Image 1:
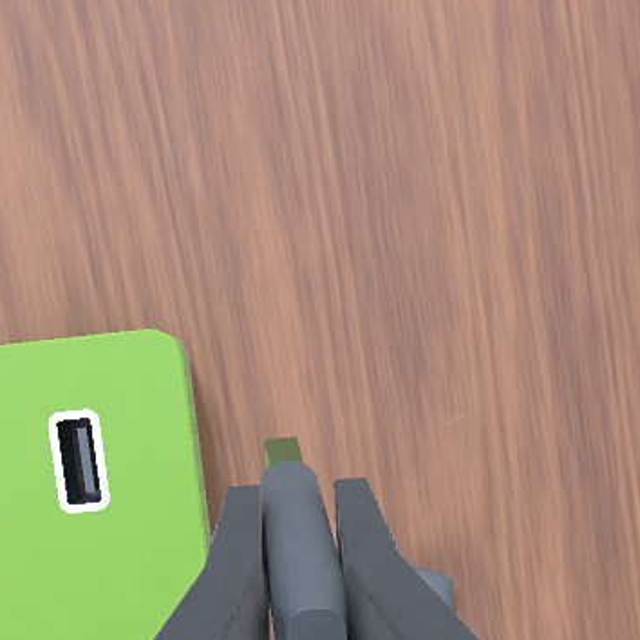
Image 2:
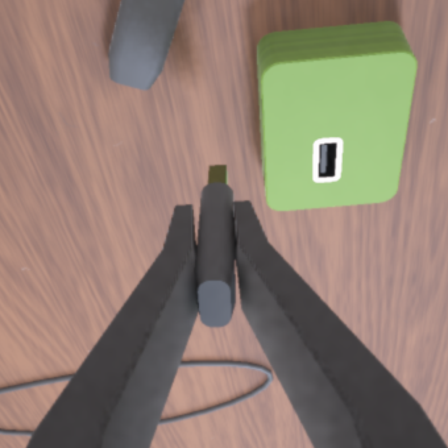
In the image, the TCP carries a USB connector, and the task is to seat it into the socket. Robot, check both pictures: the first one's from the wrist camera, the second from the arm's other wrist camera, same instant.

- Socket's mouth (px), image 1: (79, 461)
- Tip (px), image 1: (283, 478)
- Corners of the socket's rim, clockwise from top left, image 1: (55, 420), (90, 416), (102, 502), (67, 505)
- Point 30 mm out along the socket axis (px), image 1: (40, 479)
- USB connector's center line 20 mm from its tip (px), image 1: (294, 535)
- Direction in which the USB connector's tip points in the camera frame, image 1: [-0.09, -0.41, 0.91]
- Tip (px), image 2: (218, 186)
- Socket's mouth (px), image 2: (327, 160)
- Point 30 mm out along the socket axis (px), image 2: (346, 240)
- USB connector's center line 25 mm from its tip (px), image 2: (217, 235)
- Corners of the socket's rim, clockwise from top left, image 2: (318, 143), (338, 141), (335, 177), (317, 178)
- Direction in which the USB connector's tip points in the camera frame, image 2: [0.01, -0.51, 0.86]
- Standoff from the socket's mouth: 12 mm
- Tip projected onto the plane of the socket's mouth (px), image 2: (217, 156)
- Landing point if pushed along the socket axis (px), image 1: (282, 471)
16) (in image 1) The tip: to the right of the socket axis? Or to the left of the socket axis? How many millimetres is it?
30 mm right
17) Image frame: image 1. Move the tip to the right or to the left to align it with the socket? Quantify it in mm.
30 mm left
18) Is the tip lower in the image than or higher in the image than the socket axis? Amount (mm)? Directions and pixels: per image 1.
2 mm lower
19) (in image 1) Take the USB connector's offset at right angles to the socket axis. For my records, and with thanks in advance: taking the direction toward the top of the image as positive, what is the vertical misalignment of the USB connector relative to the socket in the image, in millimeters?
-2 mm
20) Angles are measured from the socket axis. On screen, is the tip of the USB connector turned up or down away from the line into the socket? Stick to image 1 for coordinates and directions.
up
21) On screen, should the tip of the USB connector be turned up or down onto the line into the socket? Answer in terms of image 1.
down
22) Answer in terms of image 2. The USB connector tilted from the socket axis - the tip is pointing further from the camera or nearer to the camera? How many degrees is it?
16° further
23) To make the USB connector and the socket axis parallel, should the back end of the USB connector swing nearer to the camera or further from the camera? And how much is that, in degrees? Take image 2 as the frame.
16° further
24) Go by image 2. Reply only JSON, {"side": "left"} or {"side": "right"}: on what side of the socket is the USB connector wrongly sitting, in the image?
{"side": "left"}
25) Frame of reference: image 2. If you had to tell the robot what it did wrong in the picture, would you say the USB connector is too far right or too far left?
I'd say it's too far left.
